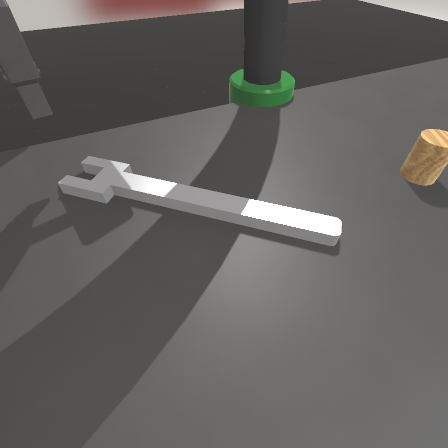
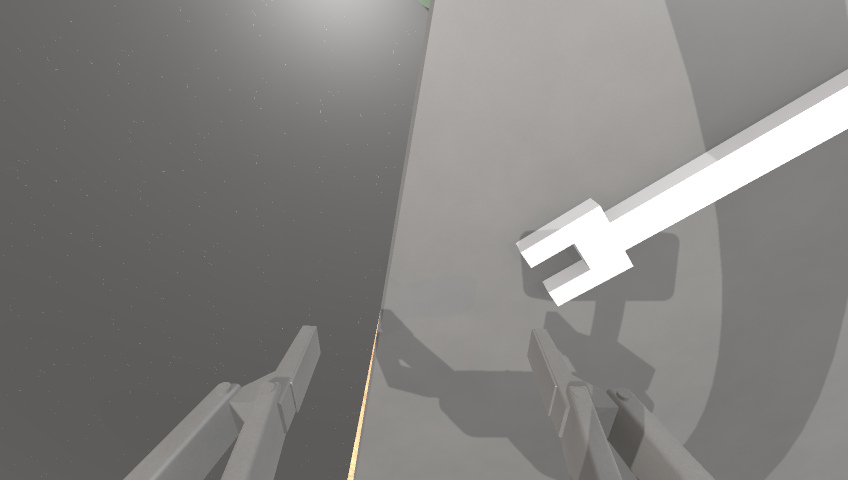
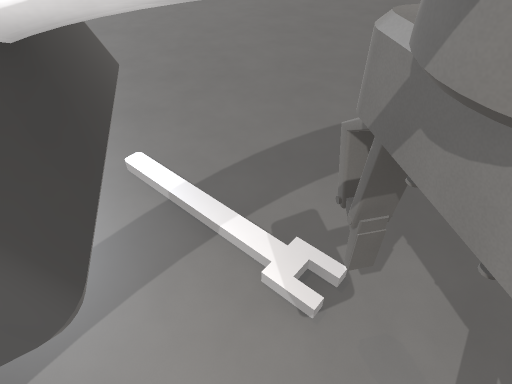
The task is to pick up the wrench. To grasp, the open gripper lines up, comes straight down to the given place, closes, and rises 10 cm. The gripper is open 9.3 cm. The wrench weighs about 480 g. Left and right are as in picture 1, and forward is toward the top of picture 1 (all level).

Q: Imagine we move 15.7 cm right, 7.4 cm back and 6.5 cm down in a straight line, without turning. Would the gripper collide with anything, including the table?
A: Yes
